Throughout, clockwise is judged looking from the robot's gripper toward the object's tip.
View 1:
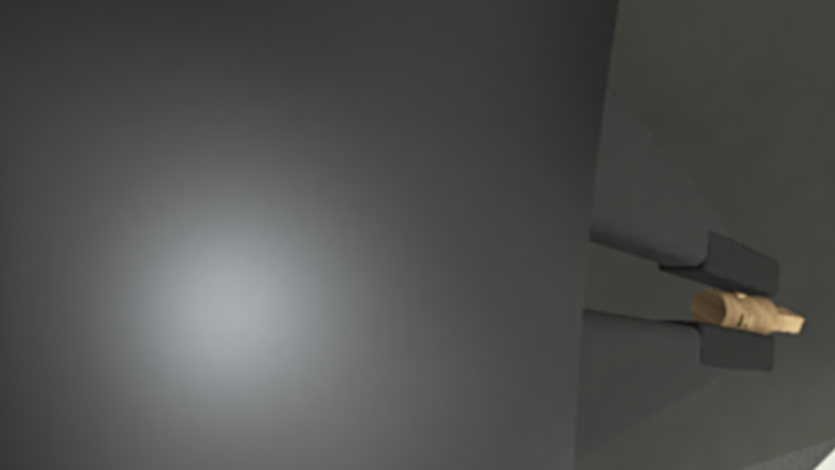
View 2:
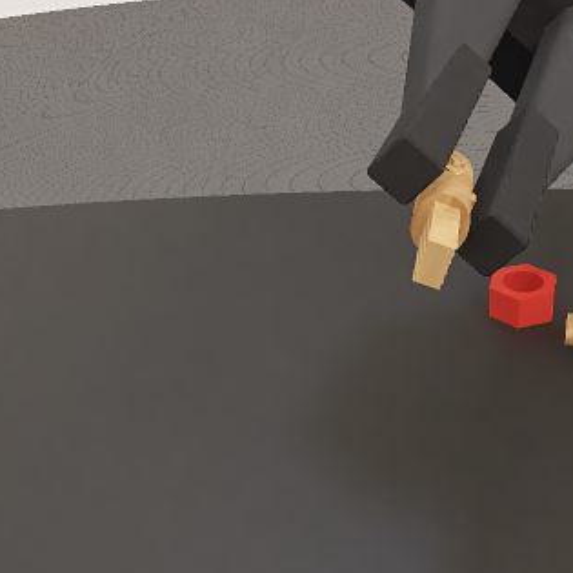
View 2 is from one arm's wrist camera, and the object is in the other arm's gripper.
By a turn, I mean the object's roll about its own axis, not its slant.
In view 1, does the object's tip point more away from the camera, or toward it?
Away

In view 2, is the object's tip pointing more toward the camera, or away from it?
Toward

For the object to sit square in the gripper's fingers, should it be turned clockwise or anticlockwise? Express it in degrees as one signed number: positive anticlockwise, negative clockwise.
23
